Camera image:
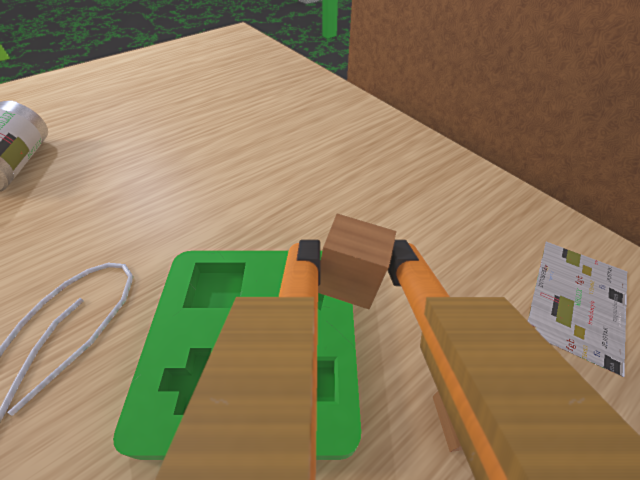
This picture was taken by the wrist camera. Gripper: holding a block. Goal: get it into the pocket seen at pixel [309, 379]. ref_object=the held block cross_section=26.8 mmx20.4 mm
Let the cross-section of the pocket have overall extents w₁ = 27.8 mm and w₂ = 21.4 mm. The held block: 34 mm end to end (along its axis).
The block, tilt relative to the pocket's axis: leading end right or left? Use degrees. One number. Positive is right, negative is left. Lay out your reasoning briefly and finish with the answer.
Leading end at (347, 283)
30 mm back along its center line: (359, 245)
If it were straight, that would be at (351, 245)
The difference has a component of 7.4 px right
At about 2.37 px/mm, that's 7.4 / 2.37 = 3.1 mm
Its rear end leans asin(3.1 / 30) = 6° that way, so its leading end points left
Final answer: -6
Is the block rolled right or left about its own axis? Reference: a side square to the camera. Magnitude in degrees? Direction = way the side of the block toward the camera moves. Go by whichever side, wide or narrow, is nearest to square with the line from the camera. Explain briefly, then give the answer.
Across its leading end, its midline runs from (321, 275) to (373, 292)
Square to the camera, that would run from (321, 275) to (373, 292)
So it's rolled about 0°
Final answer: 0°
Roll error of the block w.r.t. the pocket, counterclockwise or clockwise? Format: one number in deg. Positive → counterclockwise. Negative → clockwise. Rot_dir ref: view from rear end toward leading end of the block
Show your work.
Across its leading end, its midline runs from (321, 275) to (373, 292)
Matched to the pocket, that would run from (320, 282) to (374, 285)
So it's rolled about 17° clockwise
Final answer: -17
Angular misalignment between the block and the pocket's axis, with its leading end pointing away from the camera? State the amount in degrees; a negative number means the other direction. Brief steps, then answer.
Leading end at (347, 283)
30 mm back along its center line: (359, 245)
If it were straight, that would be at (351, 245)
The difference has a component of 0.4 px away from the camera
At about 1.84 px/mm, that's 0.4 / 1.84 = 0.2 mm
Its rear end leans asin(0.2 / 30) = 0° that way
Final answer: 0
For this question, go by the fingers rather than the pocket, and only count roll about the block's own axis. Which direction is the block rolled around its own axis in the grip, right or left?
left
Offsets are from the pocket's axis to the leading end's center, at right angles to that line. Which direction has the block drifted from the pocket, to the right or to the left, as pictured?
It has drifted to the right.
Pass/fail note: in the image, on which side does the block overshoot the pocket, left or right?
Right
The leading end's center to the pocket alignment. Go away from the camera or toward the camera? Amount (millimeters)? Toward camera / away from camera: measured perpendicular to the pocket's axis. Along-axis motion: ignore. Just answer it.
32.1 mm toward
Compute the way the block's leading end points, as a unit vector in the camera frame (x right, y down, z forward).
[-0.10, 0.64, 0.77]
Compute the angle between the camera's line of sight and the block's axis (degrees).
34
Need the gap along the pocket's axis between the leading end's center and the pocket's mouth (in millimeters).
46.1
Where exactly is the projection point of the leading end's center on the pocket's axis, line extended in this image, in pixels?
(306, 345)
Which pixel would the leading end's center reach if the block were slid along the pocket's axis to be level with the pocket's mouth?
(342, 325)
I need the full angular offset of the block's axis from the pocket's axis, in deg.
6
